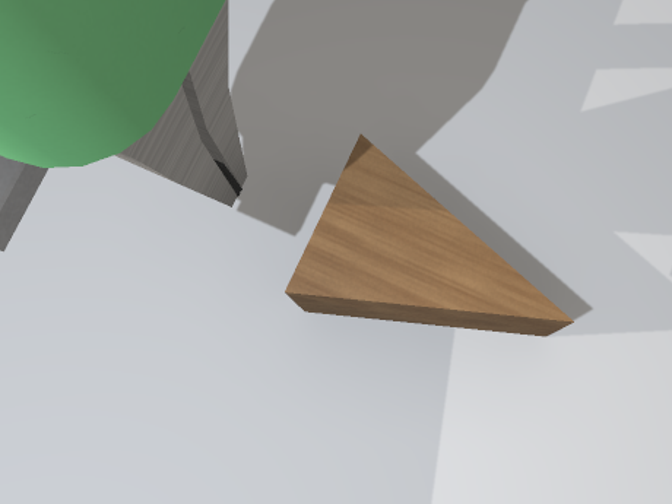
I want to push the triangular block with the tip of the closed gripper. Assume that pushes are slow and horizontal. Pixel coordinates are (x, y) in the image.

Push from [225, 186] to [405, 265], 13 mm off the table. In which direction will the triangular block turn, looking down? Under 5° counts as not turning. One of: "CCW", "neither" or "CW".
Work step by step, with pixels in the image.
In the image, it goes mostly right.
The center of mass is at [405, 262].
The push's line passes through the center of mass.
Pushing right, through the center of mass, slides it with almost no turn.
Answer: neither
